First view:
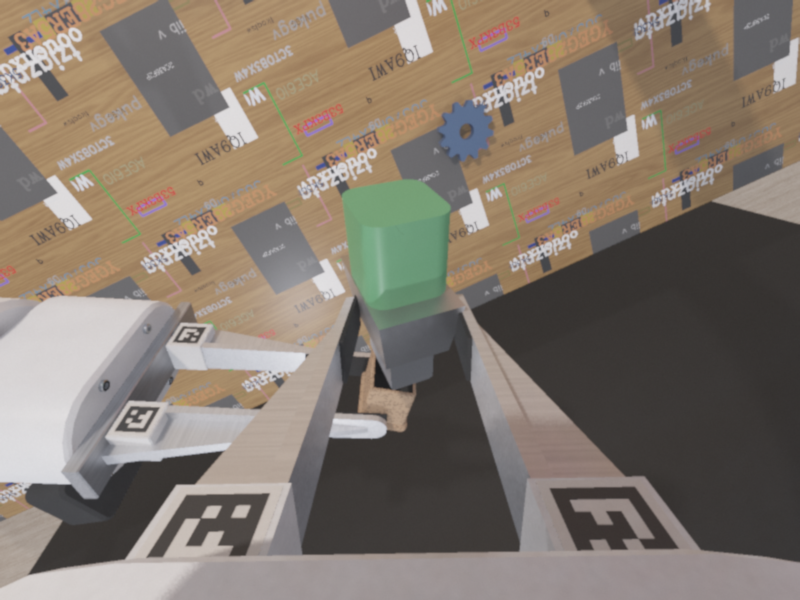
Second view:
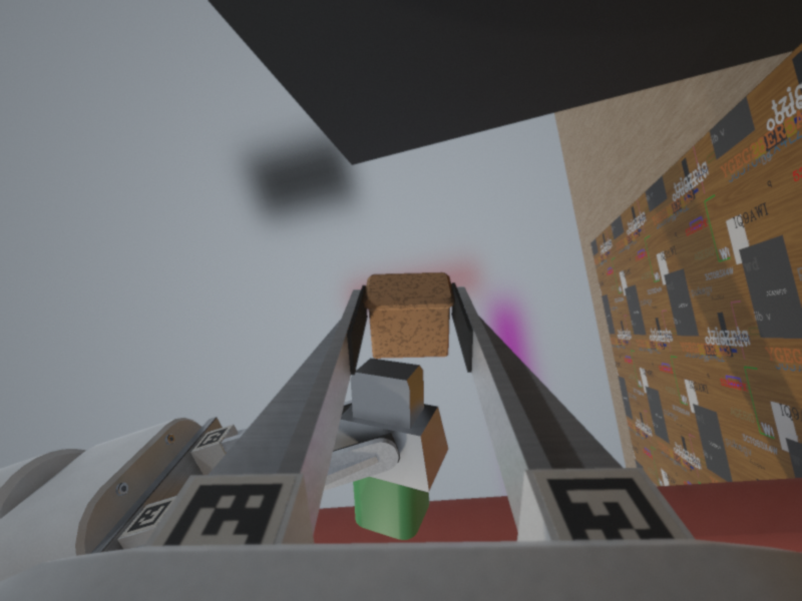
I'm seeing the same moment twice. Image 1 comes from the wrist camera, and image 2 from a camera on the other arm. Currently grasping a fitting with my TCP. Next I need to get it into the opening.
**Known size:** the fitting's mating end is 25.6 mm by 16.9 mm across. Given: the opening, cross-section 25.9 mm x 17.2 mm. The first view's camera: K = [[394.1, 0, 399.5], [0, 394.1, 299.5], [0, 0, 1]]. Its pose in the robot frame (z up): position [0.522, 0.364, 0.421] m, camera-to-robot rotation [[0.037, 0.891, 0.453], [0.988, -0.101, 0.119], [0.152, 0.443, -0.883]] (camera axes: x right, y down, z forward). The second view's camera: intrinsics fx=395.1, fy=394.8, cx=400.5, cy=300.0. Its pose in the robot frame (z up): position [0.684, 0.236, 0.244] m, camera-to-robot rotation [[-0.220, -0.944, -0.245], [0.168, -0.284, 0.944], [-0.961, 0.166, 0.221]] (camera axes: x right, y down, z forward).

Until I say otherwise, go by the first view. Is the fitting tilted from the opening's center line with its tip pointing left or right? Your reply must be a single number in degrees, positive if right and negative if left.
+14
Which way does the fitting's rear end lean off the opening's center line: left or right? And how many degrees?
14° left
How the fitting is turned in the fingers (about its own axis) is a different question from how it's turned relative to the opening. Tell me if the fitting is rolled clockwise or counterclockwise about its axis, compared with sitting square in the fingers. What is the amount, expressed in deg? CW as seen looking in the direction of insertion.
21° counterclockwise
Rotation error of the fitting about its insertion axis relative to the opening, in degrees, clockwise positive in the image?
-21
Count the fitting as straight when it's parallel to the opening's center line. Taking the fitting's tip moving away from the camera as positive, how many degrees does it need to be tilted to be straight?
-4°
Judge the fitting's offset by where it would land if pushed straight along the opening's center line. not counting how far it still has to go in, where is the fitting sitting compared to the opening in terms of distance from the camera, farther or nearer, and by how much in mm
nearer, 9 mm
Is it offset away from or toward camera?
Toward
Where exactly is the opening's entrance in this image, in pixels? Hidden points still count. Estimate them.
(393, 367)
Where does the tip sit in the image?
(400, 364)
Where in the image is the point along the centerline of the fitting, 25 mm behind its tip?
(398, 317)
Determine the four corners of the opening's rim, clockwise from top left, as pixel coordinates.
(376, 343), (411, 349), (413, 393), (373, 387)
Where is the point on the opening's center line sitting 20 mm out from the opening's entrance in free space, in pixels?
(404, 335)
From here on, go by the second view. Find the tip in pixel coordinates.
(387, 368)
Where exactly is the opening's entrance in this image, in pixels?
(410, 342)
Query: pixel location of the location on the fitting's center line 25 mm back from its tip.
(389, 421)
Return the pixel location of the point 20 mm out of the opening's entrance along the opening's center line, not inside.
(411, 381)
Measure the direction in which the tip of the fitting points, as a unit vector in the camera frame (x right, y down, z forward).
[-0.03, -0.96, -0.26]
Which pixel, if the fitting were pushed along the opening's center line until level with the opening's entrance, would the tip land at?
(385, 343)
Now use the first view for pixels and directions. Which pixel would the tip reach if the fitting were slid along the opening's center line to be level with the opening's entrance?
(393, 384)
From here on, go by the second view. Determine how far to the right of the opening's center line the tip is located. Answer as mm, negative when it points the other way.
-10
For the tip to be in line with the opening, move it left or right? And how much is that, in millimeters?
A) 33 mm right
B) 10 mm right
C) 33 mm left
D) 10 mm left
B
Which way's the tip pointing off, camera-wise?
Away from the camera.
